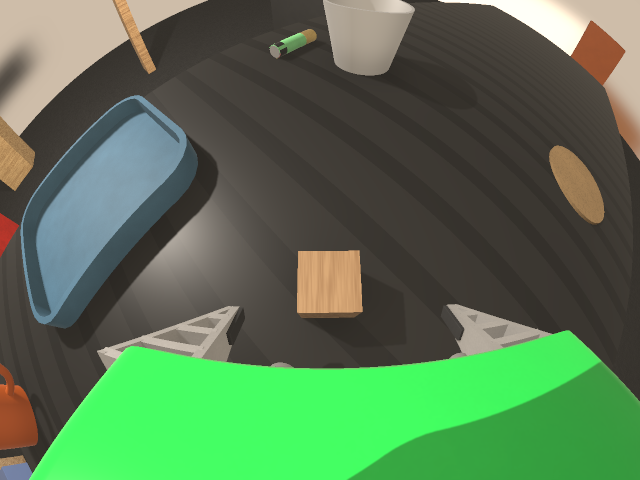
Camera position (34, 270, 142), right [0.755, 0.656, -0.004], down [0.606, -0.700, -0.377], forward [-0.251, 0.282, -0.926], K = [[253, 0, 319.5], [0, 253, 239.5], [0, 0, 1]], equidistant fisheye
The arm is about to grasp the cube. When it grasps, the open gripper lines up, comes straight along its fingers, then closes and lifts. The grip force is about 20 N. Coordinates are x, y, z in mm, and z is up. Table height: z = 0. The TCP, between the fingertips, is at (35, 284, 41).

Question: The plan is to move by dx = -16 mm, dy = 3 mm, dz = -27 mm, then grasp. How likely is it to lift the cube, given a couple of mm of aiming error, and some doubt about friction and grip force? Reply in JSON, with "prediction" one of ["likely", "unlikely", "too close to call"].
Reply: {"prediction": "likely"}
